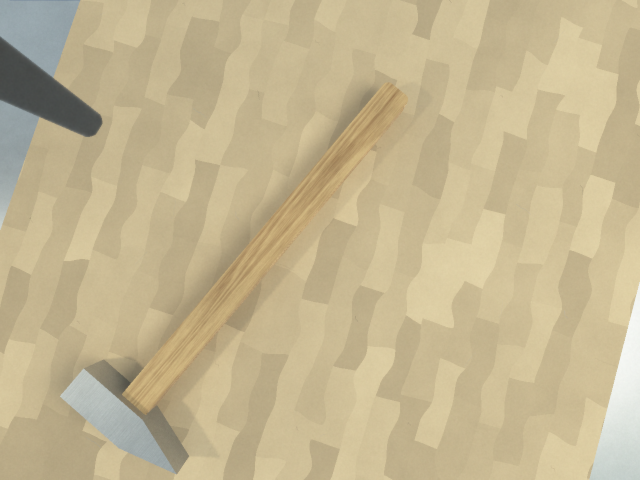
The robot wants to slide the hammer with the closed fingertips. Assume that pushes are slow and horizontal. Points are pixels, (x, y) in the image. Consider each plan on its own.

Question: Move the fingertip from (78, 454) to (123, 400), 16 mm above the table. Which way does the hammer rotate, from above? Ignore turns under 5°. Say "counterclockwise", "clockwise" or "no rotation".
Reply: no rotation

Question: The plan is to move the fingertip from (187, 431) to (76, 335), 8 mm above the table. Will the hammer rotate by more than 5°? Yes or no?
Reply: Yes

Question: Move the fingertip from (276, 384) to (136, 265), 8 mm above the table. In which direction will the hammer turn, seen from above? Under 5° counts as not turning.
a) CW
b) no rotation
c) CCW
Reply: c

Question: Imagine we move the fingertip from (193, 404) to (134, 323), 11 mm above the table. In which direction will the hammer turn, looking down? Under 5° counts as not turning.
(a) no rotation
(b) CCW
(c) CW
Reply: b
